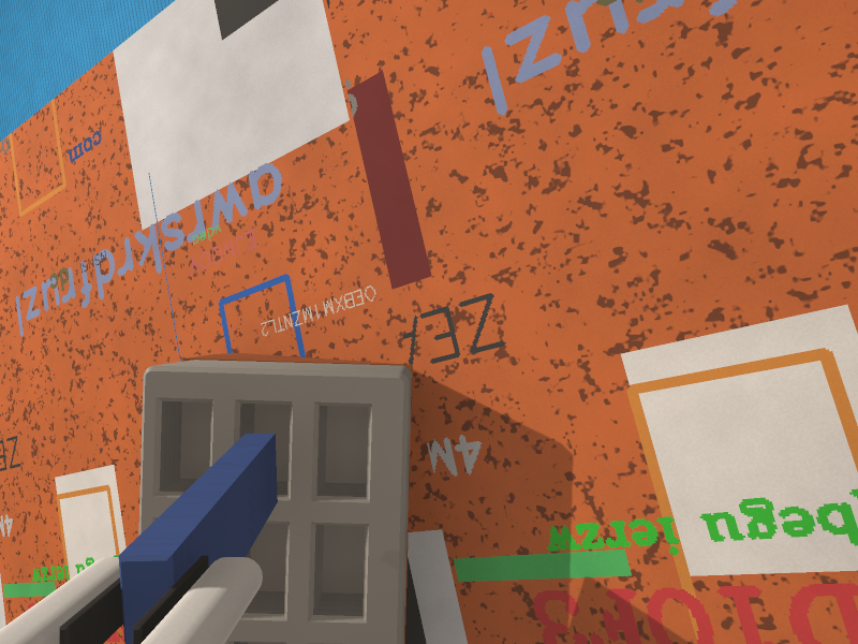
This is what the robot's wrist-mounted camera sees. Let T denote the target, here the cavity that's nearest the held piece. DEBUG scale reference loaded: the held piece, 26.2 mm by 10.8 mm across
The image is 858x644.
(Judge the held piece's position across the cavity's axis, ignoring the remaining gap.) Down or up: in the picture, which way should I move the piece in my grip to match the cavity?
up

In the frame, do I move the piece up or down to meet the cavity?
up

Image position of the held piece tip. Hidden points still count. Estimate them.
[262, 467]

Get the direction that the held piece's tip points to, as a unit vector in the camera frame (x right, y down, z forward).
[-0.04, -0.10, 0.99]

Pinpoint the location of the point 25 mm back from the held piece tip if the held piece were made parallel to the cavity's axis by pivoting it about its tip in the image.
[233, 491]

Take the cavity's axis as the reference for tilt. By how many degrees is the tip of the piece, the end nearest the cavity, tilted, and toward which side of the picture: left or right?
2.1° to the left

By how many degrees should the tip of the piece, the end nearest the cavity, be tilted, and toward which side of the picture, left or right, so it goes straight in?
2.1° to the right

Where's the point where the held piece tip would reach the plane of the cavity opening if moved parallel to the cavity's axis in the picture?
[265, 464]

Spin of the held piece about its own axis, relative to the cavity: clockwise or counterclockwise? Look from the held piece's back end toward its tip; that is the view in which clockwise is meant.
counterclockwise

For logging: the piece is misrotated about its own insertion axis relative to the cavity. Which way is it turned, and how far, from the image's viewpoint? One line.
counterclockwise 1.6 degrees

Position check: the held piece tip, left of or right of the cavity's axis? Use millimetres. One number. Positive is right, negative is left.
+1.2

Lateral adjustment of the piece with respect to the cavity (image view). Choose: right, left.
Left

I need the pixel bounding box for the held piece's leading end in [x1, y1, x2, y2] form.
[248, 434, 275, 499]

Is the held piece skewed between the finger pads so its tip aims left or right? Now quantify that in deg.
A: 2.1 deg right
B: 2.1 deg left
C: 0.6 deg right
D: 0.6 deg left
B

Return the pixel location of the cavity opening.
[262, 450]

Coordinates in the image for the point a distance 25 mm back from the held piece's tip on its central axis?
[237, 500]

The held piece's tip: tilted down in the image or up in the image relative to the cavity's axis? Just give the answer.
up

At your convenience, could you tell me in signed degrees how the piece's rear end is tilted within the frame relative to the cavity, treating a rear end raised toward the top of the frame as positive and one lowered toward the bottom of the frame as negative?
-6.0°
